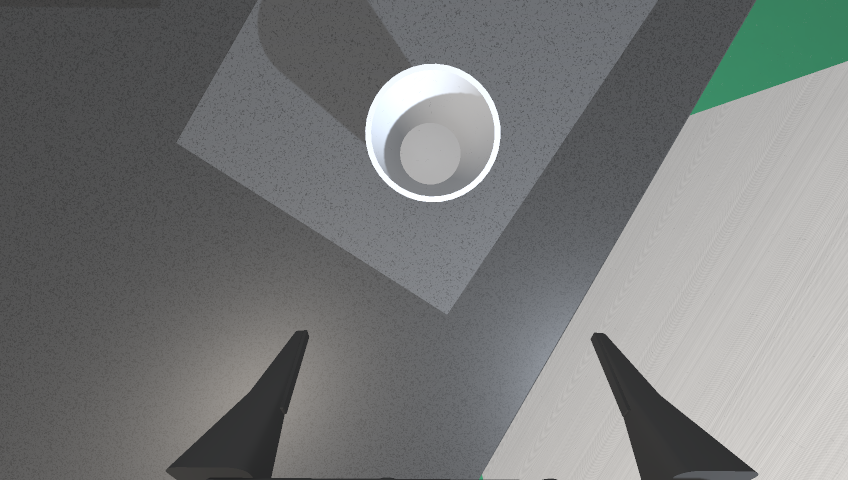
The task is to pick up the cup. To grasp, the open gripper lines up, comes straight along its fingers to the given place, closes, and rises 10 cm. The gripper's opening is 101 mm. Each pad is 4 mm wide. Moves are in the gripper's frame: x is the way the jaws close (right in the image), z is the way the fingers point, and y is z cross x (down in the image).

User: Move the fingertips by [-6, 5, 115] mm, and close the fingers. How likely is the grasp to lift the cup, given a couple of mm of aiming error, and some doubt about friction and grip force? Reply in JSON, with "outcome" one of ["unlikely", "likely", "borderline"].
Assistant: {"outcome": "unlikely"}

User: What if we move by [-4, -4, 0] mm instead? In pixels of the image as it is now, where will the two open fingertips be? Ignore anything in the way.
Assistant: [295, 325] and [585, 328]

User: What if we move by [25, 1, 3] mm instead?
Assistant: [379, 328] and [656, 331]
